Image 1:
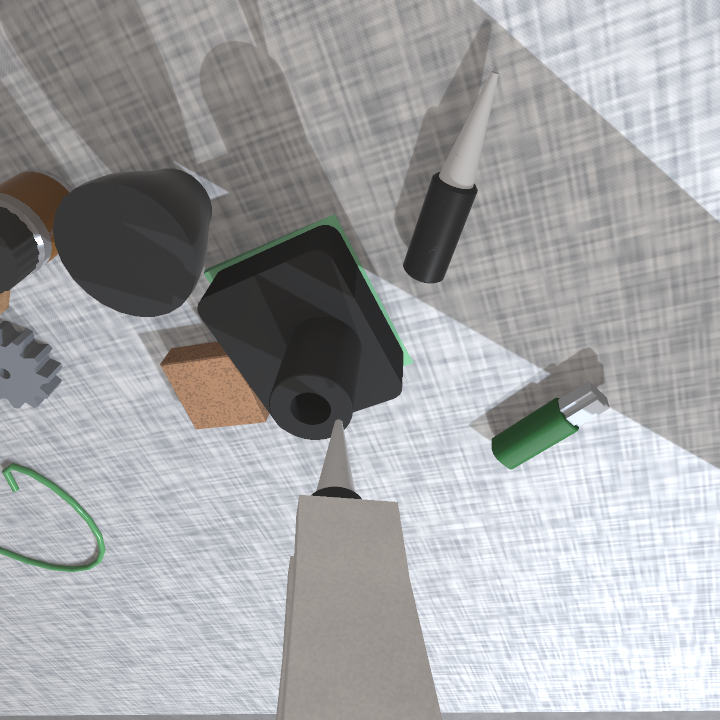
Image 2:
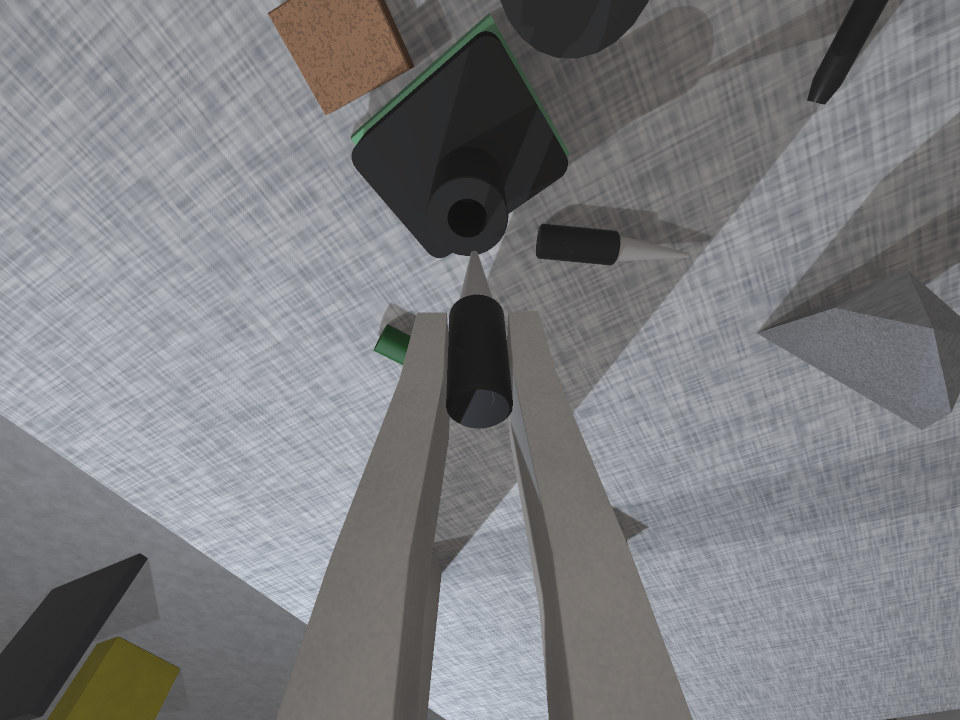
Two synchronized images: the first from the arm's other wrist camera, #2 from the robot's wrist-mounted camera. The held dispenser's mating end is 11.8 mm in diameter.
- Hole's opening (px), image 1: [310, 409]
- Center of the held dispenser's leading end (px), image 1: [338, 422]
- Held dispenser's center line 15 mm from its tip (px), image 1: [337, 456]
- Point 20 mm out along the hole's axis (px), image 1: [300, 451]
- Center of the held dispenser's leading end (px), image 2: [474, 253]
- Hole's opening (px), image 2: [467, 218]
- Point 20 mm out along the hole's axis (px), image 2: [466, 244]
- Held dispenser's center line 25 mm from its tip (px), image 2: [475, 297]
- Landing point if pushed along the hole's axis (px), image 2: [474, 245]
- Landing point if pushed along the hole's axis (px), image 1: [340, 409]
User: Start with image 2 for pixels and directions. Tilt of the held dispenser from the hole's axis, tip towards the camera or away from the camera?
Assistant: Towards
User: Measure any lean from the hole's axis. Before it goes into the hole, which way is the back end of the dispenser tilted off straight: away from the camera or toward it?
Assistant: The back end is tilted 5° away from the camera.
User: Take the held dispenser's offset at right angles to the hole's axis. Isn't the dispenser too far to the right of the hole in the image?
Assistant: Yes
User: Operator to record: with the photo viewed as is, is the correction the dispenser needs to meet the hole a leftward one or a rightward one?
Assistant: Leftward
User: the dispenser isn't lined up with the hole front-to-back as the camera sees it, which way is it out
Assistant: back, away from the camera
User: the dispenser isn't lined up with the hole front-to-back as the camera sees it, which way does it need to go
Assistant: forward, toward the camera
